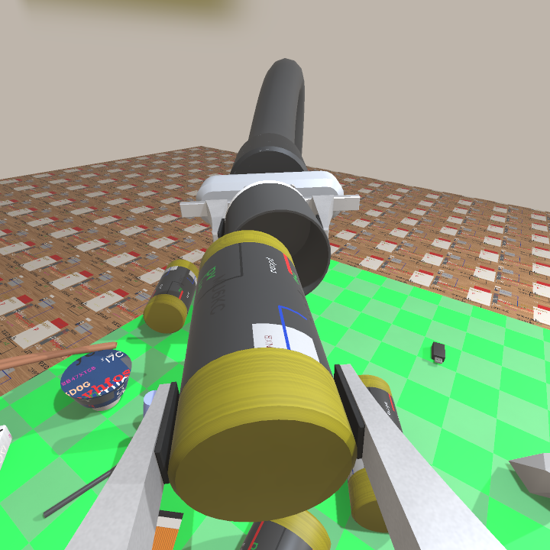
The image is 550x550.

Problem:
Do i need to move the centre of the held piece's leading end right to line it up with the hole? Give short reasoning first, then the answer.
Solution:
Leading end at (247, 272), hole at (278, 260)
Gap along the axis ≈ 6.2 mm
Pushed straight in, it lands at (246, 266)
Its miss has a component of 32.1 px left
Scale that way ≈ 1.88 px/mm
Offset = 32.1 / 1.88 = 17.1 mm
Answer: Yes
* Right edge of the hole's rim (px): (328, 251)
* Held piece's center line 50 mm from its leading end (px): (253, 335)
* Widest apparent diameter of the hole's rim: 102 px
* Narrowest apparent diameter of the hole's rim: 90 px
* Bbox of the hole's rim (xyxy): [226, 211, 328, 302]
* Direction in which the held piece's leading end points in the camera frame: [-0.12, -0.50, 0.86]
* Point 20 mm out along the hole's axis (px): (283, 280)
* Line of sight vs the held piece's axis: 30°
